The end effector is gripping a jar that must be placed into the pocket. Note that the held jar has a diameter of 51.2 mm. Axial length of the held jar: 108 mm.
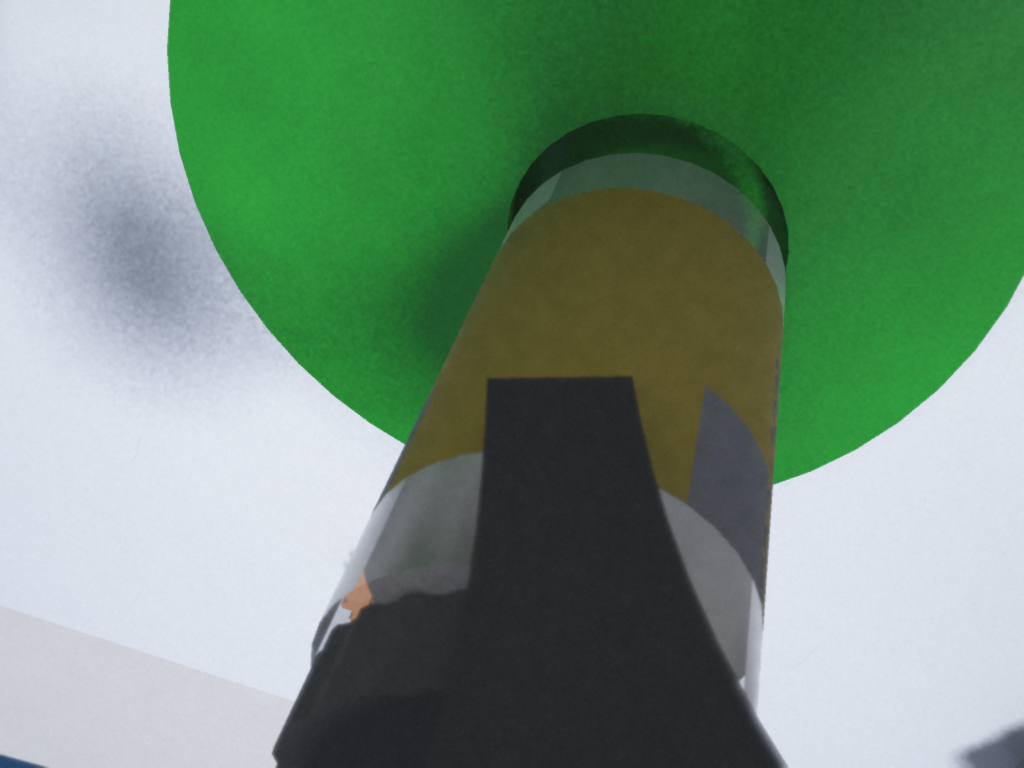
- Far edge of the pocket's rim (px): (614, 360)
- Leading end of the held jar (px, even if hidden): (641, 277)
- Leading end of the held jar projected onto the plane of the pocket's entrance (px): (645, 261)

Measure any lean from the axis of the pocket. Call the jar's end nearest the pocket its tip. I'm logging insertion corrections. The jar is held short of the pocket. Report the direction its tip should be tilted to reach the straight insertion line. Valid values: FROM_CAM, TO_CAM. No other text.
FROM_CAM

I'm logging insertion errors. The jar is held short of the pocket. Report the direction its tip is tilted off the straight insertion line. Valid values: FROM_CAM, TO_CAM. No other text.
TO_CAM
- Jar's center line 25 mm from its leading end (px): (619, 358)
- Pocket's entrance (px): (643, 249)
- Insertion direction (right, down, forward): [0.23, -0.58, 0.78]
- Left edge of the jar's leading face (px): (517, 246)
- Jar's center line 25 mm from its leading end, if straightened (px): (621, 353)
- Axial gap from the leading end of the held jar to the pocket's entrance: 0.6 cm

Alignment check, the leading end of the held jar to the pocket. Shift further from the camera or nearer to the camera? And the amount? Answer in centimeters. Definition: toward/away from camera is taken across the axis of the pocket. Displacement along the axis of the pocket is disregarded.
Nearer, 0.2 cm
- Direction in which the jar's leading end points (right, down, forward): [0.24, -0.61, 0.76]
